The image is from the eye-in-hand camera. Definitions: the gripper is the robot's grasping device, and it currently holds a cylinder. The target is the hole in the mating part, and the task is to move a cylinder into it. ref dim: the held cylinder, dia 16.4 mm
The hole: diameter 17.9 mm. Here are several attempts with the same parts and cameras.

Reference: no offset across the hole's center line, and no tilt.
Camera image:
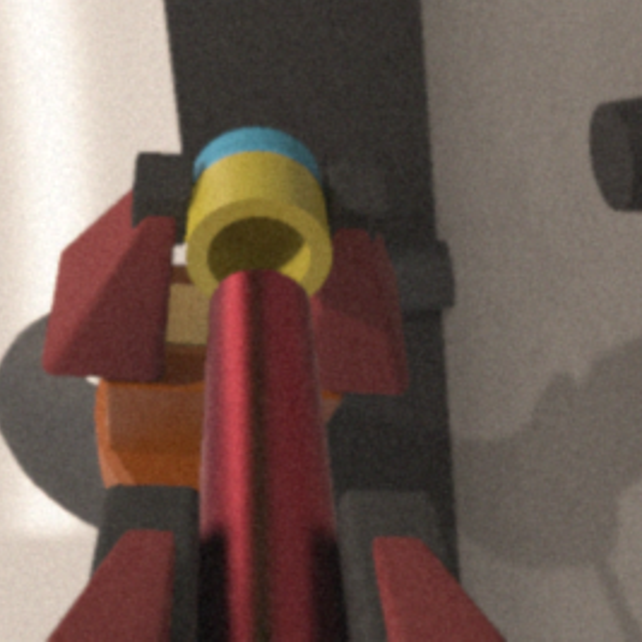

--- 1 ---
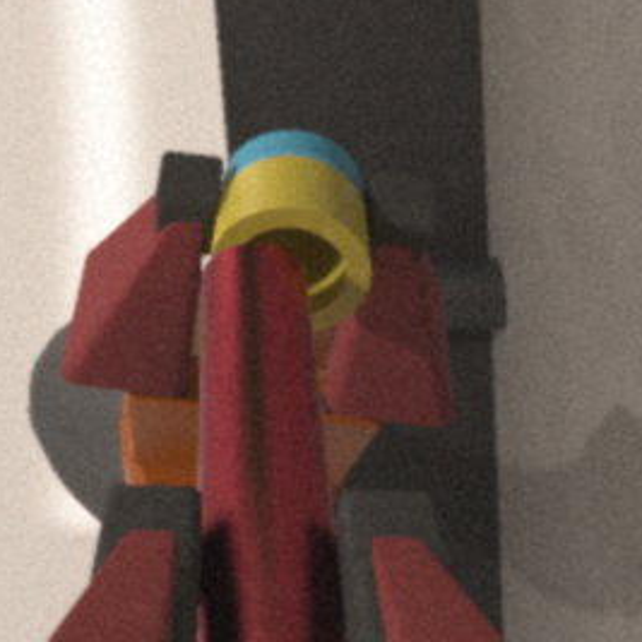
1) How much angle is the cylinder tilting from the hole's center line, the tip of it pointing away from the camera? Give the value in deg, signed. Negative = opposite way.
-9
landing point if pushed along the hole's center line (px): (254, 270)
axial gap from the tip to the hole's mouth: 1.7 mm

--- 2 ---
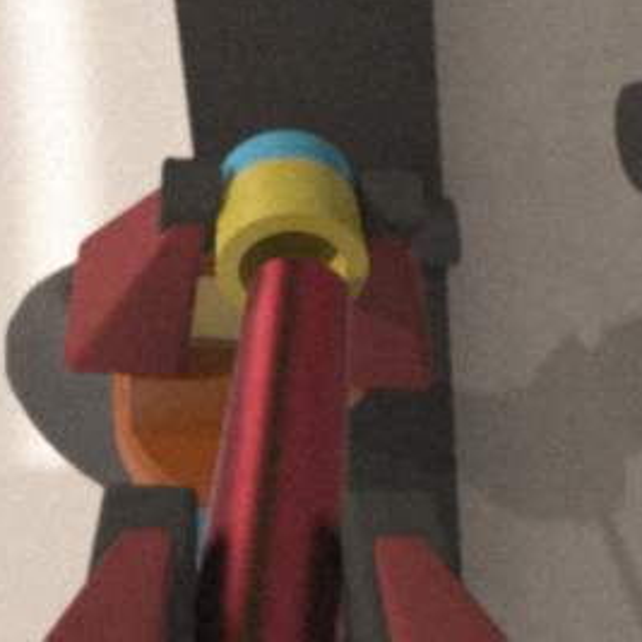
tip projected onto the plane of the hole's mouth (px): (296, 262)
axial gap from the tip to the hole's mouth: 7.2 mm

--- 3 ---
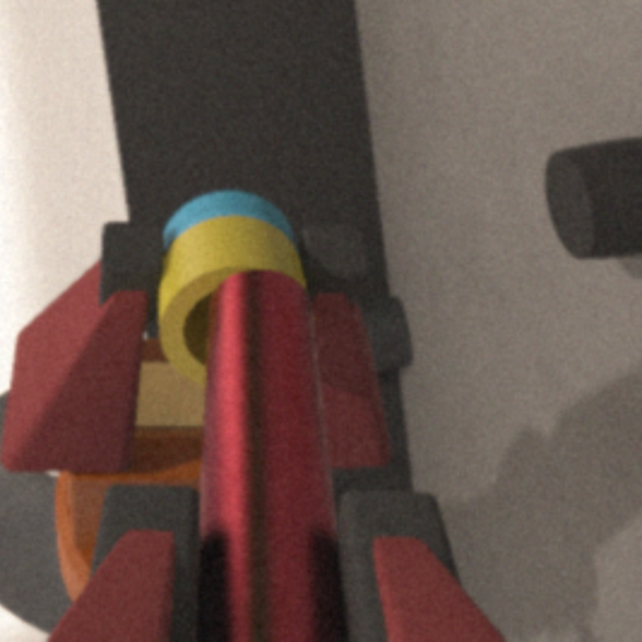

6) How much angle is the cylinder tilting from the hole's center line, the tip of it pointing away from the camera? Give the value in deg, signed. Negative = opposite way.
-4
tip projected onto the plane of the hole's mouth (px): (258, 302)
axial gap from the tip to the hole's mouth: 1.6 mm

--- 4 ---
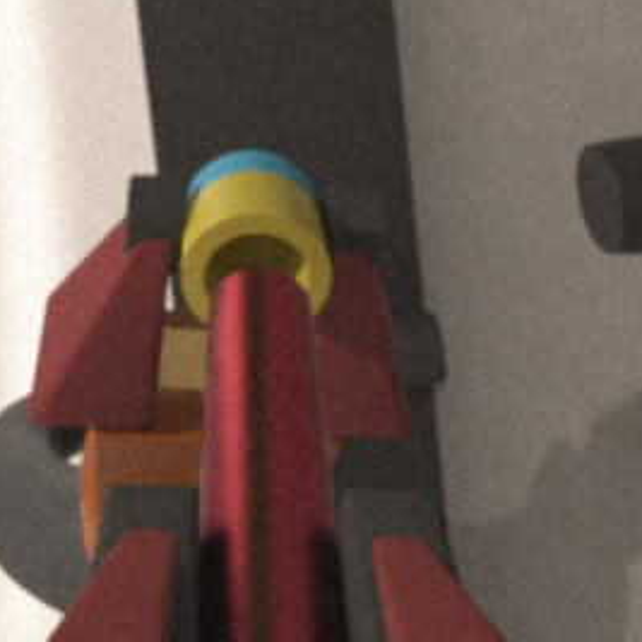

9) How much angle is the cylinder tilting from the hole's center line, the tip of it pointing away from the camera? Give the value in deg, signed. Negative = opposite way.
-6
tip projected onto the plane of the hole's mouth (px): (257, 278)
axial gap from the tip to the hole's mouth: 8.1 mm
